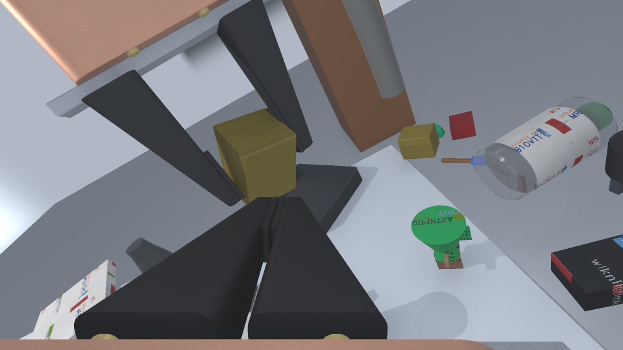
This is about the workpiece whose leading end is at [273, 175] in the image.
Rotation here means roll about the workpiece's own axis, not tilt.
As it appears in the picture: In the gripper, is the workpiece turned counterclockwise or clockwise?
clockwise

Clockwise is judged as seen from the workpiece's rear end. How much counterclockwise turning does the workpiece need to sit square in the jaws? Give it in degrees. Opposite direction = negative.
-18

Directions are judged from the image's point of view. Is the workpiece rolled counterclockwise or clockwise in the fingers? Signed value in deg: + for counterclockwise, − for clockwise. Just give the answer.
-18
